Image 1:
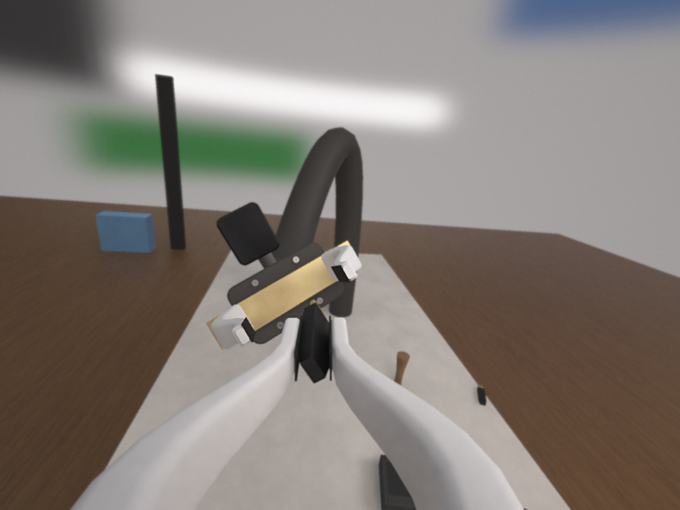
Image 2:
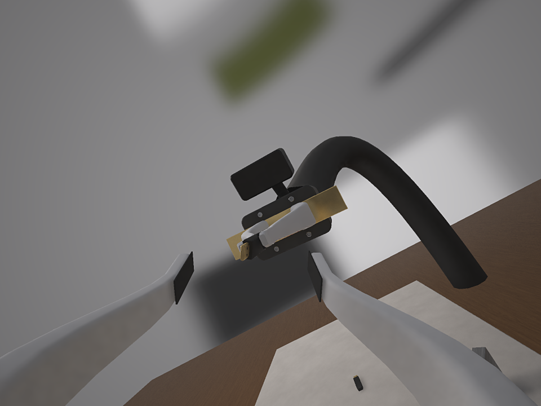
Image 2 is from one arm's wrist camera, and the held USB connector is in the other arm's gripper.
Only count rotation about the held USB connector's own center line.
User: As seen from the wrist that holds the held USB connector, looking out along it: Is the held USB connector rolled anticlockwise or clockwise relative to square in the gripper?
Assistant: anticlockwise

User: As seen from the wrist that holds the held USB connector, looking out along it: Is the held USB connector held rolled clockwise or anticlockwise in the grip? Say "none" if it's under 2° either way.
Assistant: anticlockwise

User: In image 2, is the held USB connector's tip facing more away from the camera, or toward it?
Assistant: toward

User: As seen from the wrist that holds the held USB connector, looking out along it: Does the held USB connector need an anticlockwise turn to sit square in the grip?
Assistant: no
